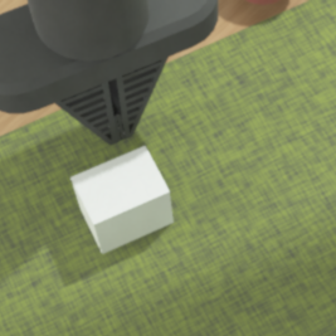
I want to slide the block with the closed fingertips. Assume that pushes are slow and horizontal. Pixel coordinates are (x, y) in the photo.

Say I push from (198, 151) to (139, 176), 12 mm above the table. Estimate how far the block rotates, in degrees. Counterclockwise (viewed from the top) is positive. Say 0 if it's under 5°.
12
